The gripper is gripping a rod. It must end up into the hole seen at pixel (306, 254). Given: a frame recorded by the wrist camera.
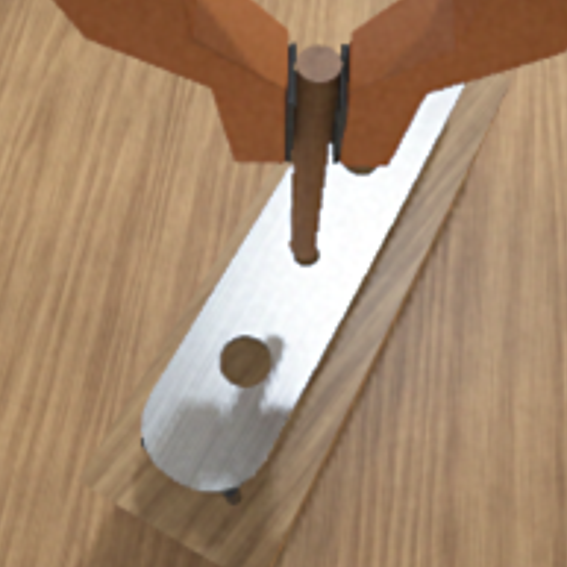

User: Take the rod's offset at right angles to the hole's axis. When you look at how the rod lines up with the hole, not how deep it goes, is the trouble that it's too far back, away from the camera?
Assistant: No
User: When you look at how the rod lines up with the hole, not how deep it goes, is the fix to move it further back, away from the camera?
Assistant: Yes
